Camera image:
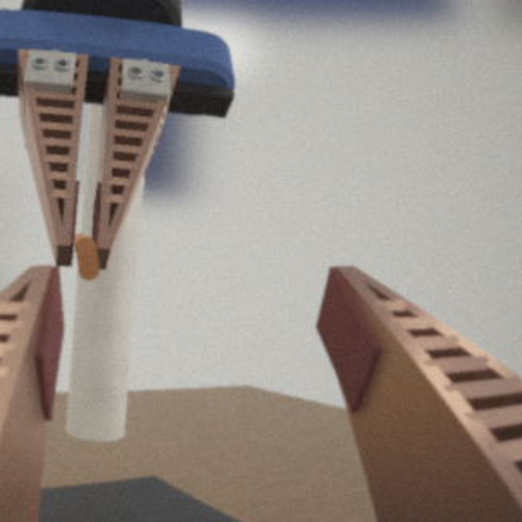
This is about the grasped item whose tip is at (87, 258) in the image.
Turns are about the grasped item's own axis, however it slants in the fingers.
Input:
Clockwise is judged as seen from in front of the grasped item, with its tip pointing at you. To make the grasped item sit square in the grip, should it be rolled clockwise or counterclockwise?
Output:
clockwise
